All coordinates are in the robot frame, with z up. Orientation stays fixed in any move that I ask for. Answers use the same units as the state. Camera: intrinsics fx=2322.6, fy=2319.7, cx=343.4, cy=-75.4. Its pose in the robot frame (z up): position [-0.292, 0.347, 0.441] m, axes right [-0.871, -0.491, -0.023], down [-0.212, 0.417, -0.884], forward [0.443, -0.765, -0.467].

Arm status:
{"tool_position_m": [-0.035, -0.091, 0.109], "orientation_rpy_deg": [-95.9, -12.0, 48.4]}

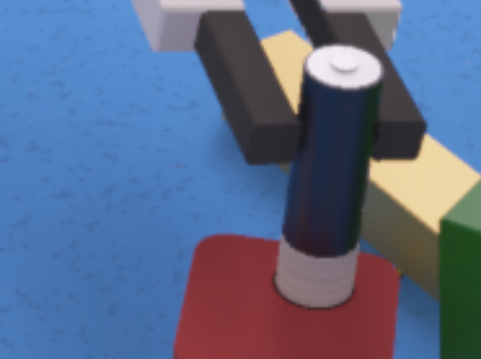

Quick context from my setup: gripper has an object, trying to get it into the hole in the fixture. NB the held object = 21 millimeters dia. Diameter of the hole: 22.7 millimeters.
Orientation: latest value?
[-95.9, -12.0, 48.4]
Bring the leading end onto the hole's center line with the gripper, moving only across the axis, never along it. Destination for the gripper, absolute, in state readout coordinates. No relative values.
[-0.035, -0.091, 0.109]
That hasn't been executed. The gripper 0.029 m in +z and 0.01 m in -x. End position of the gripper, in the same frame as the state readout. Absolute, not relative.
[-0.045, -0.091, 0.138]
